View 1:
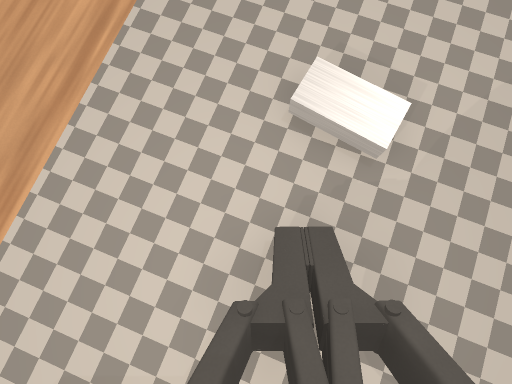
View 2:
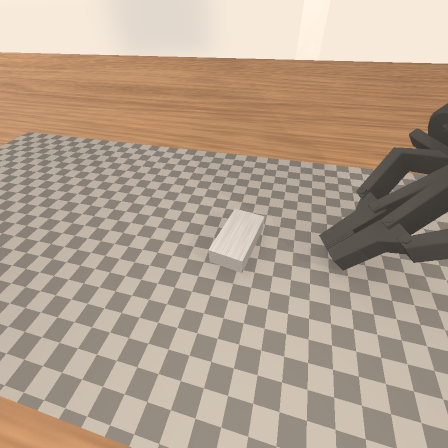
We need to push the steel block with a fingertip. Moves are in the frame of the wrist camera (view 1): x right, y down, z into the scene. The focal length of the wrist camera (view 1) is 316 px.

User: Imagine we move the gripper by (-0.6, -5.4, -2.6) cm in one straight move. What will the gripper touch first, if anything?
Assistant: Nothing
